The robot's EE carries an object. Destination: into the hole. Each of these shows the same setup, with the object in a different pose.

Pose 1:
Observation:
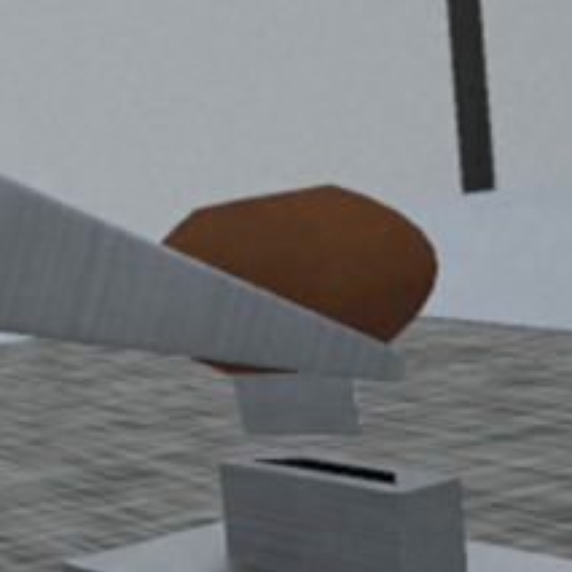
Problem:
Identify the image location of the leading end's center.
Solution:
(311, 431)
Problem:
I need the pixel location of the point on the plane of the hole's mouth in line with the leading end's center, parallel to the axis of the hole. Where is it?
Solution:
(314, 469)
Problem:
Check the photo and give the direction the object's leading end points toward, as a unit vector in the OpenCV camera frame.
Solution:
[0.20, 0.98, -0.04]

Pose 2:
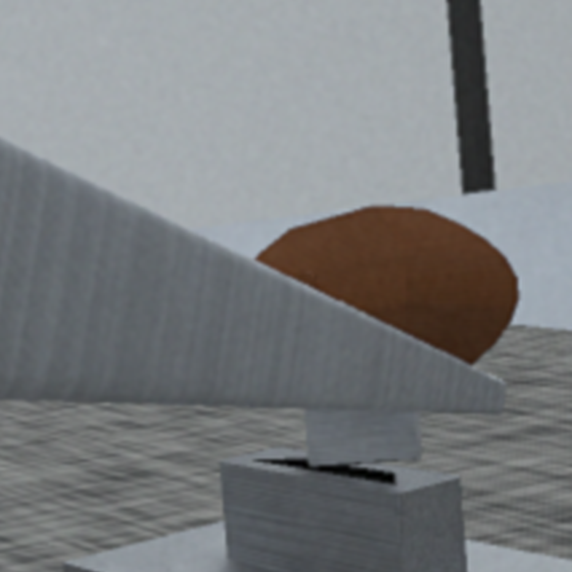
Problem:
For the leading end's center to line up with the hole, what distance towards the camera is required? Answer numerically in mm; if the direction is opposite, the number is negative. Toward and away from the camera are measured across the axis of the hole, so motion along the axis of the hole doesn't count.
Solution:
-6.3
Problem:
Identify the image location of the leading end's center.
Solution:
(372, 462)
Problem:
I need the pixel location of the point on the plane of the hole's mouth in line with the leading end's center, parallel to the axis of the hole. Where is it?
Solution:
(373, 476)
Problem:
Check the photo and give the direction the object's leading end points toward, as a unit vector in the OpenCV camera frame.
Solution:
[0.01, 0.98, -0.21]

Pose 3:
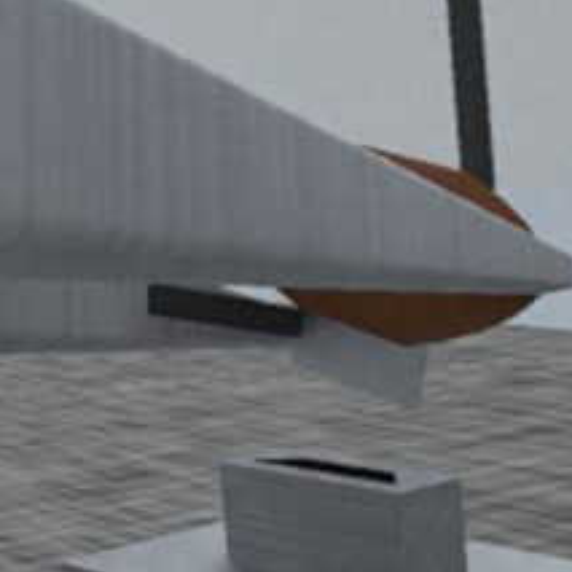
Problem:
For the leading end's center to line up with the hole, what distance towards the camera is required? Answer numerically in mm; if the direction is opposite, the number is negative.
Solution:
11.2
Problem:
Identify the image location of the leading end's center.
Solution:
(360, 385)
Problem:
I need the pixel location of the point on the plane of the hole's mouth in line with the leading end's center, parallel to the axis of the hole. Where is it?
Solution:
(365, 451)
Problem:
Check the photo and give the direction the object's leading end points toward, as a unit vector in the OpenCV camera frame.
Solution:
[-0.10, 0.98, 0.18]

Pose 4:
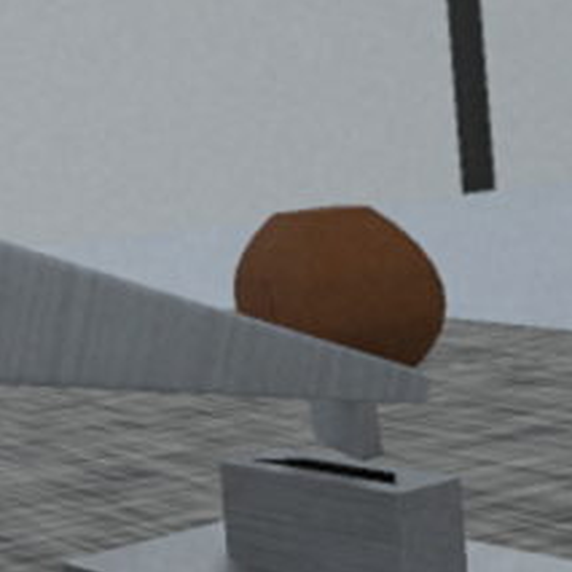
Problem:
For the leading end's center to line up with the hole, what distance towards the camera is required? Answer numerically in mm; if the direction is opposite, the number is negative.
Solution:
-0.7
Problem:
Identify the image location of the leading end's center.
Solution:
(351, 449)
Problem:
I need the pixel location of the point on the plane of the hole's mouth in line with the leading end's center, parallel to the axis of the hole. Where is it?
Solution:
(353, 468)
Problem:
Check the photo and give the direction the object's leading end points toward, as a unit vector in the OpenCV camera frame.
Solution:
[0.13, 0.99, -0.03]

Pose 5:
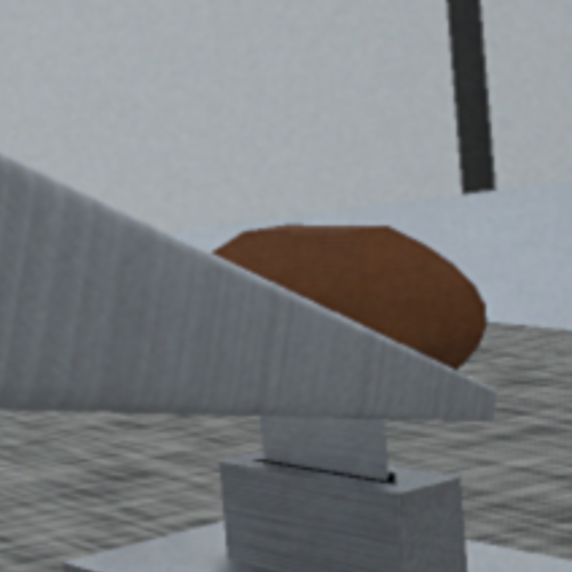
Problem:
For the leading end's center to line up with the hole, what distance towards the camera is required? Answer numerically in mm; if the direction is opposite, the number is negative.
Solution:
0.0
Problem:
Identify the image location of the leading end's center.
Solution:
(334, 467)
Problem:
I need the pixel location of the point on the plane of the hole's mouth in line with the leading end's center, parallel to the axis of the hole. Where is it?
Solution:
(334, 468)
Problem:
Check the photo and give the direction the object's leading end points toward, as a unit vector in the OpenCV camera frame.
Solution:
[0.09, 1.00, 0.02]

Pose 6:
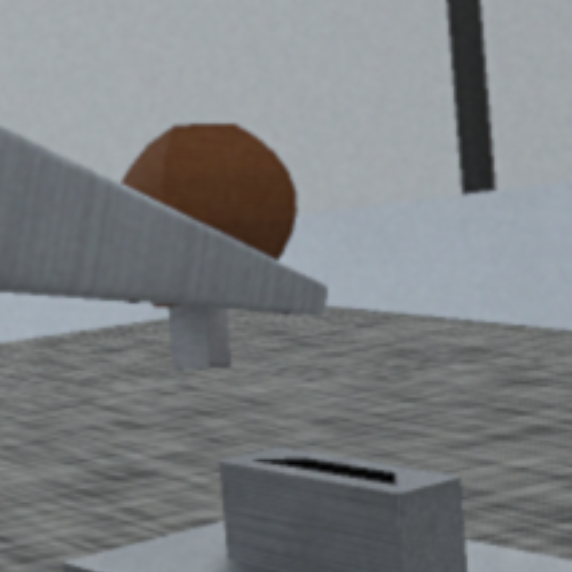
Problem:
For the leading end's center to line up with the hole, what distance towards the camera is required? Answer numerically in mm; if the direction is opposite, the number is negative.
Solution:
0.1
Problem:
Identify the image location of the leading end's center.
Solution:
(203, 368)
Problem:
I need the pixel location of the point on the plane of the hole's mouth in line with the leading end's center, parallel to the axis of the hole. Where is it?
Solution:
(212, 473)
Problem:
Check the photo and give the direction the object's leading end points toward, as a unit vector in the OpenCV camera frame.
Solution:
[0.04, 0.99, -0.14]

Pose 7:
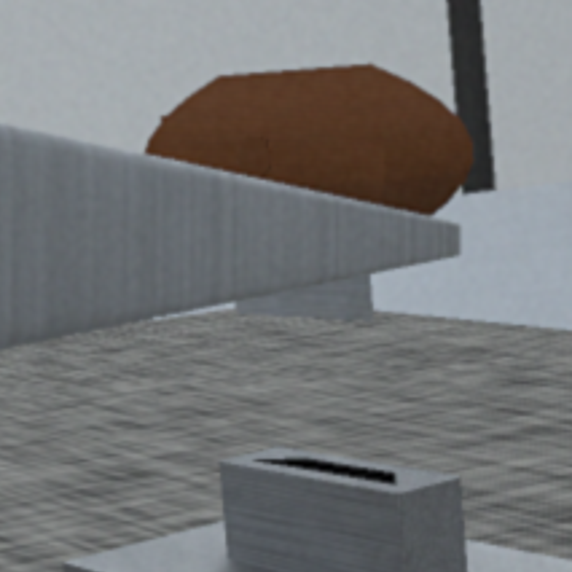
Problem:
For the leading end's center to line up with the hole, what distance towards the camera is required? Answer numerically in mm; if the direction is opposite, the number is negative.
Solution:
-6.7
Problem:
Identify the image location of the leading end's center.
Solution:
(311, 315)
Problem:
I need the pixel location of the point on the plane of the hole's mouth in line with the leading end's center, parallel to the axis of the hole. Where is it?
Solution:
(325, 479)
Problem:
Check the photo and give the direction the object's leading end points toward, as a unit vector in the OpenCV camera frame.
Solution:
[0.08, 1.00, 0.03]

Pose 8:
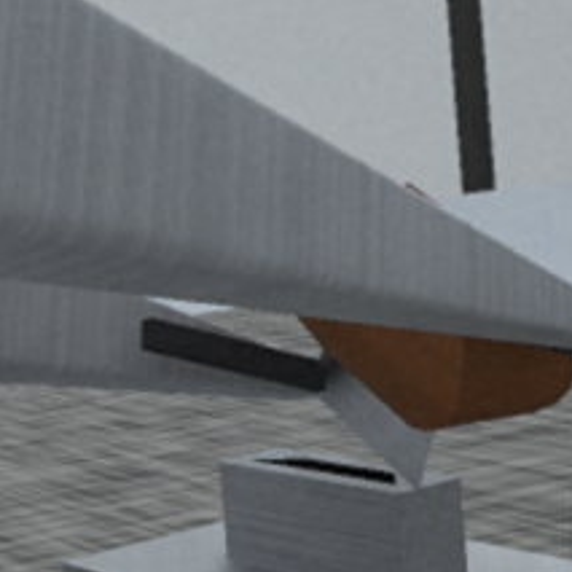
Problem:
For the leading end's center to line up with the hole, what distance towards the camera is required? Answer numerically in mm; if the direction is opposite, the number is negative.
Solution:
-6.4
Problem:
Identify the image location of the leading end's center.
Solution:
(374, 438)
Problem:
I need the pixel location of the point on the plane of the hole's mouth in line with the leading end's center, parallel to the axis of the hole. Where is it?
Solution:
(377, 476)
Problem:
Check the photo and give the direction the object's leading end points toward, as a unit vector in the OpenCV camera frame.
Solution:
[-0.10, 0.90, 0.43]
